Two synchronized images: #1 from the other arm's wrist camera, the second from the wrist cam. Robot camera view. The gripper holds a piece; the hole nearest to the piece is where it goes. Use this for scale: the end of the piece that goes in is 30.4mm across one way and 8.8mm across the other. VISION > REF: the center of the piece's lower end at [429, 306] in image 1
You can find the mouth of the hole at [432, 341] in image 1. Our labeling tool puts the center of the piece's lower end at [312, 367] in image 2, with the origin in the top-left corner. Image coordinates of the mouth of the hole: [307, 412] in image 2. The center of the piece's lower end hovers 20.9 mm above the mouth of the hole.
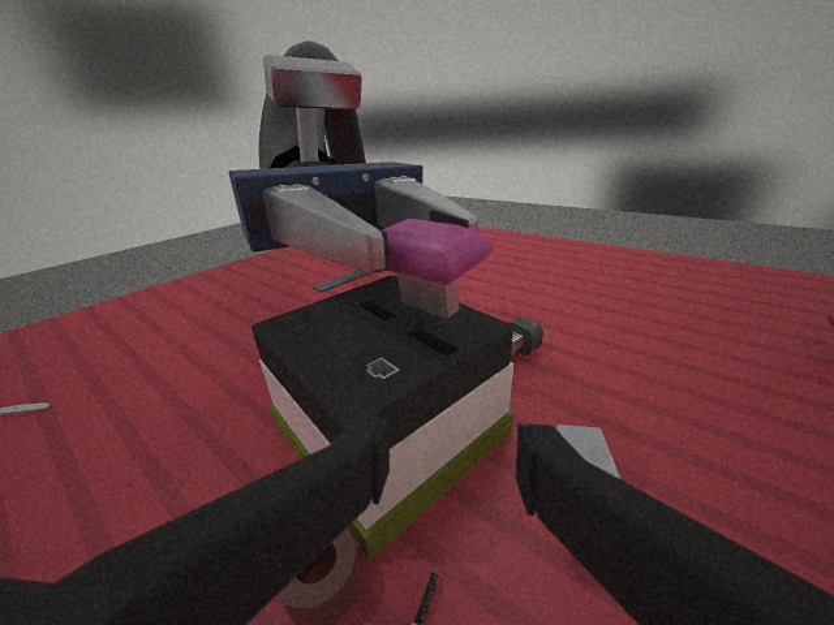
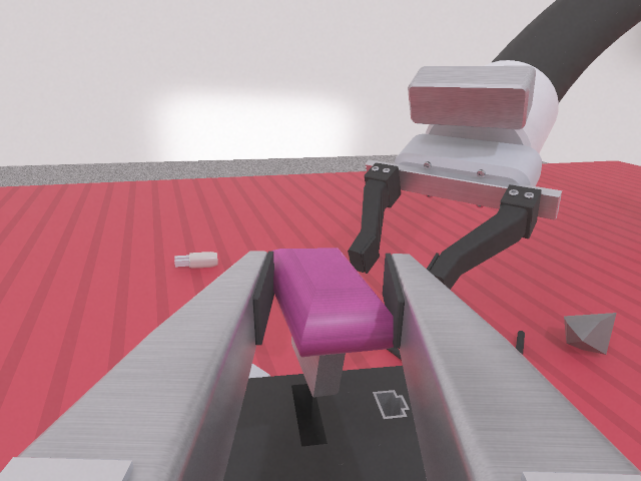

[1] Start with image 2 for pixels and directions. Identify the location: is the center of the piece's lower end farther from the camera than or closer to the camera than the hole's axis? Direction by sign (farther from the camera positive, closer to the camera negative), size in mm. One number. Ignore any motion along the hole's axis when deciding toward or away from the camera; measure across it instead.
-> 0
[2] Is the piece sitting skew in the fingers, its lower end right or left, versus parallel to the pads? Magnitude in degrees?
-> 7 deg left
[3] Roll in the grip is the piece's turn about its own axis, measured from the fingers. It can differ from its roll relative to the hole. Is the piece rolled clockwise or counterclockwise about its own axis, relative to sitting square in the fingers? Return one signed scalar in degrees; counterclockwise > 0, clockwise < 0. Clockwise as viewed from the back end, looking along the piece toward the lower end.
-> 19
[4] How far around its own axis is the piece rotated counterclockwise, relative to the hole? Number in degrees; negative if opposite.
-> 7
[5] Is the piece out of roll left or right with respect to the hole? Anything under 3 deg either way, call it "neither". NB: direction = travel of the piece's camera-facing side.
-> right
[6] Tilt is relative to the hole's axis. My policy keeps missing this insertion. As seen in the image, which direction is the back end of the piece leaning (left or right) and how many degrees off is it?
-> Right, 4 degrees
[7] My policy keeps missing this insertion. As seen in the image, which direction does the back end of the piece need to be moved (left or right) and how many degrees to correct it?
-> Left, 4 degrees
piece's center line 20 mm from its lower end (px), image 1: [425, 270]
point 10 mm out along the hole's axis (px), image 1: [431, 324]
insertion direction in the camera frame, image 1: [0.05, 0.88, 0.47]
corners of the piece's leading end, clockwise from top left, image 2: [291, 344], [312, 342], [336, 394], [312, 397]
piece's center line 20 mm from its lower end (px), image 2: [319, 321]
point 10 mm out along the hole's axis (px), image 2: [308, 391]
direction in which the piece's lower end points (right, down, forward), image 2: [-0.13, 0.92, 0.37]
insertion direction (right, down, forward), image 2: [-0.05, 0.92, 0.38]
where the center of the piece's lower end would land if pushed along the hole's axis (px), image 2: [310, 411]
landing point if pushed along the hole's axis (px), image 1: [430, 341]
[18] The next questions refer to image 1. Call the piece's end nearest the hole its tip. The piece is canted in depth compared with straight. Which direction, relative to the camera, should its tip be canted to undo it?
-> Toward the camera
